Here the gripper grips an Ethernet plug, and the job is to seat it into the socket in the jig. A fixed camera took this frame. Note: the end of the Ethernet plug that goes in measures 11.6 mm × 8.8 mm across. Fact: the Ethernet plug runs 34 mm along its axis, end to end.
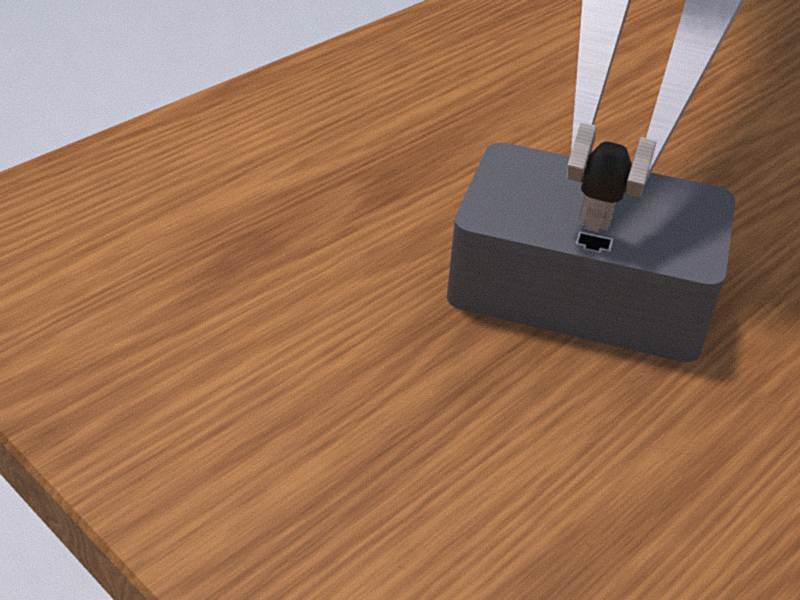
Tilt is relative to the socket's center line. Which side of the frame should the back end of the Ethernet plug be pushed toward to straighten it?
Left
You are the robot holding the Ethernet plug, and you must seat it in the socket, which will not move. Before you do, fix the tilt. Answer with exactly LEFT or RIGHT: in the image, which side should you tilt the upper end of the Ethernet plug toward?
LEFT
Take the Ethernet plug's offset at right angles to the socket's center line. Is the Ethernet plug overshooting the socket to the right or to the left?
left
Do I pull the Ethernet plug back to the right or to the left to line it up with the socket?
right
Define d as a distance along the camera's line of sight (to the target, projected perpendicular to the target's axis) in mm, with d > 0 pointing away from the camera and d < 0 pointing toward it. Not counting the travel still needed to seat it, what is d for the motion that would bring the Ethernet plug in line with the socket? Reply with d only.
-2.8
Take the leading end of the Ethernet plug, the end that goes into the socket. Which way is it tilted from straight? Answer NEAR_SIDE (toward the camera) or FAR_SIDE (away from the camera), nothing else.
FAR_SIDE
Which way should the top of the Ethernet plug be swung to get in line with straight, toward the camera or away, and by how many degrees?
Away from the camera, 2°
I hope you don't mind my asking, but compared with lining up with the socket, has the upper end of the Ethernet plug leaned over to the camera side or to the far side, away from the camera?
Camera side
